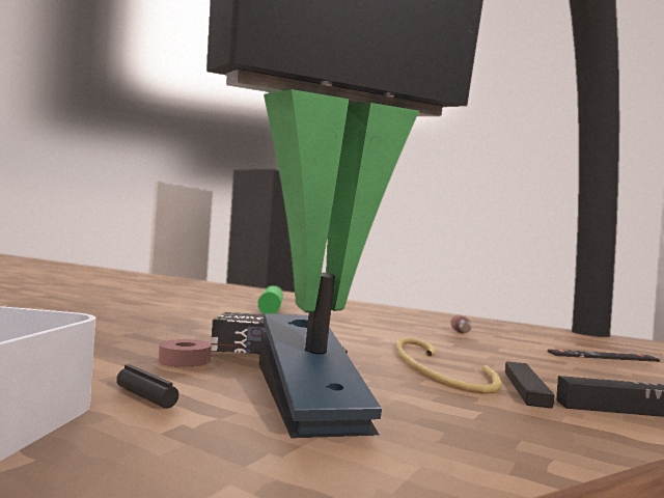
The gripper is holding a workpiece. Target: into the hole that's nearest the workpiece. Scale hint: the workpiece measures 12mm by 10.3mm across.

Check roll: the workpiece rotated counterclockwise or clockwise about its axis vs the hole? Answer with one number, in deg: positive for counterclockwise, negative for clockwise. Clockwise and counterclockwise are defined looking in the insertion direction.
14
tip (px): (317, 350)
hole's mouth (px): (317, 350)
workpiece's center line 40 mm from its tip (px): (324, 279)
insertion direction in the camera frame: [-0.11, 0.98, 0.19]
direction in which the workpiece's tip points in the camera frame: [-0.11, 0.98, 0.19]
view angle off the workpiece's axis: 68°
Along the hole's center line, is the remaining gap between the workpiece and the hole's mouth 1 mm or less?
yes
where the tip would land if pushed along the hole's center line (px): (317, 350)
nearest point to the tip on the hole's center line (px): (317, 350)
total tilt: 0°
